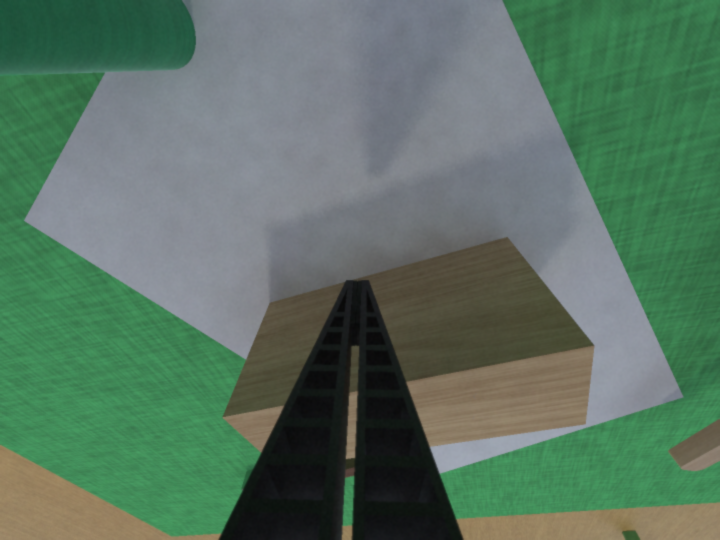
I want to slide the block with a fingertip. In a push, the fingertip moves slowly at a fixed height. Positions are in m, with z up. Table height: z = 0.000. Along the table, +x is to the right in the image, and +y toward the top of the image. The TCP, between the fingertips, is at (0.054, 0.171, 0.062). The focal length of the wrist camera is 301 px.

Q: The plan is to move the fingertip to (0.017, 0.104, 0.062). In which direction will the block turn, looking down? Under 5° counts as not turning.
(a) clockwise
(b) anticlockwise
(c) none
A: b

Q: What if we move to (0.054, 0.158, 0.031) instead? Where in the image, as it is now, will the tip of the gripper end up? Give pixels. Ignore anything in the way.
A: (359, 274)

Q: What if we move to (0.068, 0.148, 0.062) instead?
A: (384, 324)
